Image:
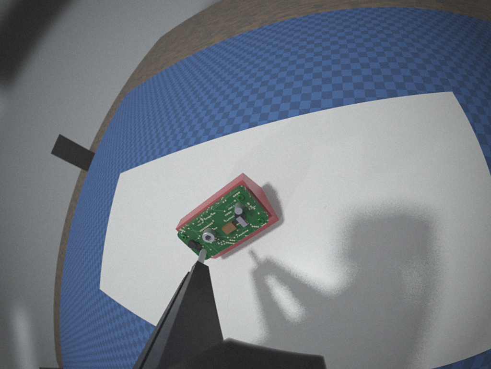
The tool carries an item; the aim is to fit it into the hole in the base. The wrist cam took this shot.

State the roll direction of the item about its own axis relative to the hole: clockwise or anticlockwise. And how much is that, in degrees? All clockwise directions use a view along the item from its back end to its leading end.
Can't tell exactly from this view: somewhere between 4° clockwise and 44° anticlockwise. I'd look again from closer, or from another side.

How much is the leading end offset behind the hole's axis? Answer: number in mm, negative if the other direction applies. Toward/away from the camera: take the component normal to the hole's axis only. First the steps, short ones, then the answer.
Leading end at (203, 251), hole at (208, 238)
Gap along the axis ≈ 14.7 mm
Pushed straight in, it lands at (207, 238)
Its miss has a component of 0.8 px away from the viewer
Scale that way ≈ 1.06 px/mm
Offset = 0.8 / 1.06 = 0.8 mm
Answer: 0.8

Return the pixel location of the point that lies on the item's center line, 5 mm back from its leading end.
(202, 255)
